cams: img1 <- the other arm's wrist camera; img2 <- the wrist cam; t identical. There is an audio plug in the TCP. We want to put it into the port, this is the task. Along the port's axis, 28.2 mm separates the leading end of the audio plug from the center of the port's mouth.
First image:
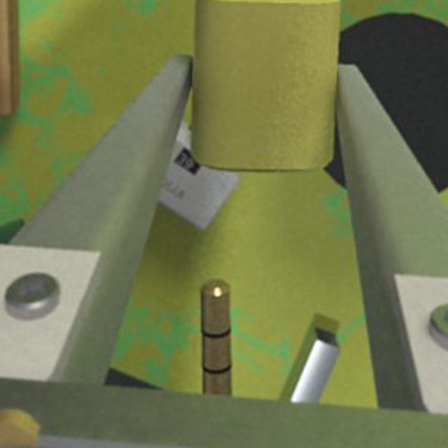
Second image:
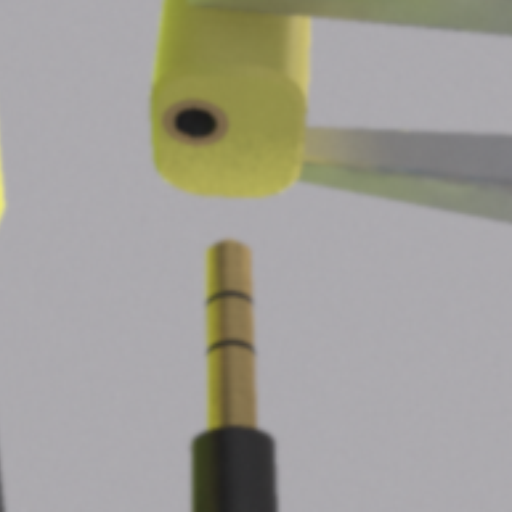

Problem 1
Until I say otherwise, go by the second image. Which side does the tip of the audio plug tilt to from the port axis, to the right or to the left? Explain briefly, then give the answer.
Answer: Tip at (228, 248)
30 mm back along its center line: (233, 444)
If it were straight, that would be at (213, 438)
The difference has a component of 20.3 px to the right
At about 8.08 px/mm, that's 20.3 / 8.08 = 2.5 mm
Its rear end leans asin(2.5 / 30) = 5° that way, so its tip points to the left
Final answer: left

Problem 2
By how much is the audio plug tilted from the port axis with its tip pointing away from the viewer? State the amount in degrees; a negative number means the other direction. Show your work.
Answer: Tip at (228, 248)
30 mm back along its center line: (233, 444)
If it were straight, that would be at (213, 438)
The difference has a component of 5.7 px away from the viewer
At about 4.02 px/mm, that's 5.7 / 4.02 = 1.4 mm
Its rear end leans asin(1.4 / 30) = 3° that way, so its tip points toward the viewer
Final answer: -3

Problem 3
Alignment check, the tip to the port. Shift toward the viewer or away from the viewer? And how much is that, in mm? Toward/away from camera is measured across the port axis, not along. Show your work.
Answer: The second image: tip at (228, 248), port at (195, 123)
The first image: tip at (215, 283), port at (242, 143)
Let g be the gap along the axis, d the offset away from the second image's camera, and s the offset to the right in the second image
s ≈ 6.3 mm
In the second image it looks 16.4 mm out along the axis: 0.72 g + 0.69 d - 0.02 s = 16.4
In the first image it looks -4.8 mm across the axis (right is positive): 0.99 d + 0.13 s = -4.8
Solving: g = 28.4 mm, d = -5.7 mm
Final answer: away, 5.7 mm
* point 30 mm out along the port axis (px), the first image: (237, 274)
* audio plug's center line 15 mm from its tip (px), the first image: (216, 353)
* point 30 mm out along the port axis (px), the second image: (179, 279)
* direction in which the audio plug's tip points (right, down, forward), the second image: [-0.03, -0.85, 0.52]
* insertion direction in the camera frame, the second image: [0.05, -0.82, 0.57]
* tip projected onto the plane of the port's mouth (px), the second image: (239, 100)
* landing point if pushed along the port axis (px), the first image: (219, 154)
